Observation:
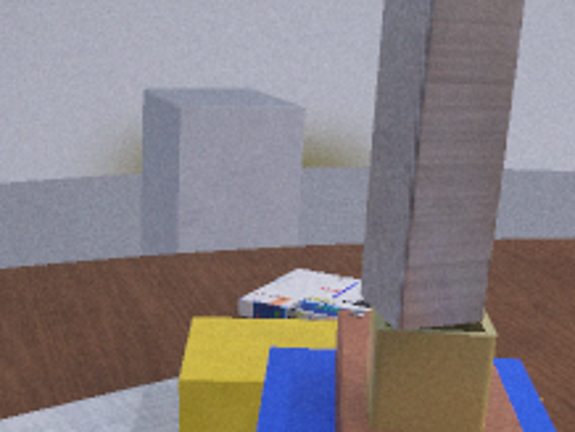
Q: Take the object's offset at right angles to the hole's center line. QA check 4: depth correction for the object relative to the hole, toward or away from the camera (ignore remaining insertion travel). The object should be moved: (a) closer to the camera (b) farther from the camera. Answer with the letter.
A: b

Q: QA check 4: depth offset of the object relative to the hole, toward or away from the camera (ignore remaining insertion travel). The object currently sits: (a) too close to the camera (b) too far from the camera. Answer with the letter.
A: a

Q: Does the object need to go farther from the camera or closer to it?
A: Farther from the camera, by 5.5 mm.

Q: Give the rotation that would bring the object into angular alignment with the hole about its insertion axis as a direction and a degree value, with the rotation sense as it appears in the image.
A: clockwise 21 deg

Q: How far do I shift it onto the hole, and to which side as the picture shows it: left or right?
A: 2.5 mm to the right

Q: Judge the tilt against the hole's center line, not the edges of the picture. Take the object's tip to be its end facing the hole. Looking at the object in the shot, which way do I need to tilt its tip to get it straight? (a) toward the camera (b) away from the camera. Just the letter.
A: a

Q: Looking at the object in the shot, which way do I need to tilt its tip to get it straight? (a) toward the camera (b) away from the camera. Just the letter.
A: a

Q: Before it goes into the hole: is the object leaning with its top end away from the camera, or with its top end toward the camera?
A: toward
